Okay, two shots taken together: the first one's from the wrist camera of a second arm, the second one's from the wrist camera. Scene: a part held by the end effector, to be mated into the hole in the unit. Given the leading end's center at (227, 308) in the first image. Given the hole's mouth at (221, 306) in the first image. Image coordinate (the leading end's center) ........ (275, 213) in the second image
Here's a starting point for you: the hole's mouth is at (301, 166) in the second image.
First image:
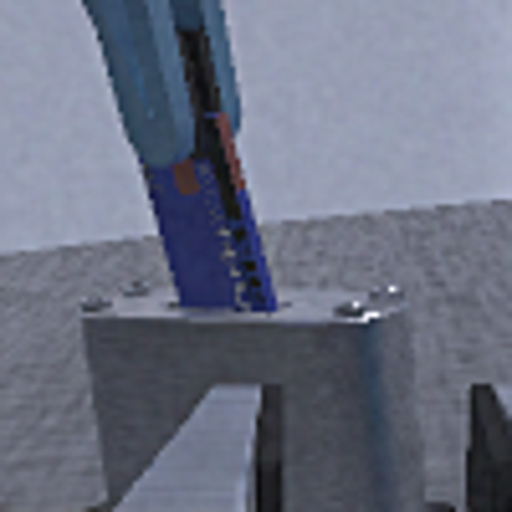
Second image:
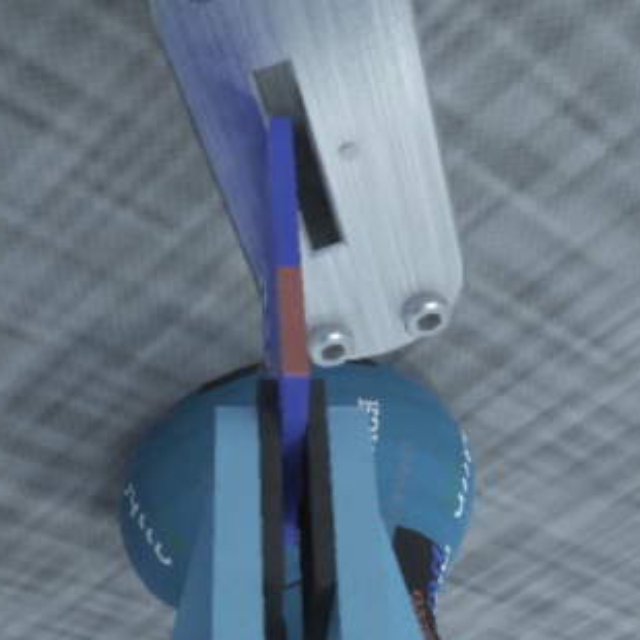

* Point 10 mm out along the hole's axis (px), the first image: (214, 247)
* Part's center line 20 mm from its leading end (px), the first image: (195, 190)
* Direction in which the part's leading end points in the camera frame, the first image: [0.24, 0.90, 0.36]
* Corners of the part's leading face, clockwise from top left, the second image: (268, 116), (290, 116), (281, 298), (261, 298)
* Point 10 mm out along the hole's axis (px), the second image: (323, 239)
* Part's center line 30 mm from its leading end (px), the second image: (289, 449)
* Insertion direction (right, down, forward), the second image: [-0.16, -0.79, 0.58]
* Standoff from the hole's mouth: 0.7 mm
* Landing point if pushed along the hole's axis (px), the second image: (274, 209)
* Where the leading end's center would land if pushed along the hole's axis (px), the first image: (228, 312)
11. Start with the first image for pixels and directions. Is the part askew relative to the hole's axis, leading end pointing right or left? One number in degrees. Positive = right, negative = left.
8
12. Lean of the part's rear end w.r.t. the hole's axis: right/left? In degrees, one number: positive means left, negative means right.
8
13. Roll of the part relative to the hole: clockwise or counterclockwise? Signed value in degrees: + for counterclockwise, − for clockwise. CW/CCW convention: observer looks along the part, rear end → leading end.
-16
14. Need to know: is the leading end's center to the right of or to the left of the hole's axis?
Right
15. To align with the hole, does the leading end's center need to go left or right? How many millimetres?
Left, 1.0 mm
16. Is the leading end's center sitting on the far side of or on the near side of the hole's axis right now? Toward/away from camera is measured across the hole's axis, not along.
Near side
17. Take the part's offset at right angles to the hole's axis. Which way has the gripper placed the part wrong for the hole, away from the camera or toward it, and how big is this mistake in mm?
Toward the camera, 5.7 mm.
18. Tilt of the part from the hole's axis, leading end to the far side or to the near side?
Far side
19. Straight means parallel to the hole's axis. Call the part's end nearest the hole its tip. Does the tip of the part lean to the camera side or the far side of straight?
It leans to the far side, by 4°.
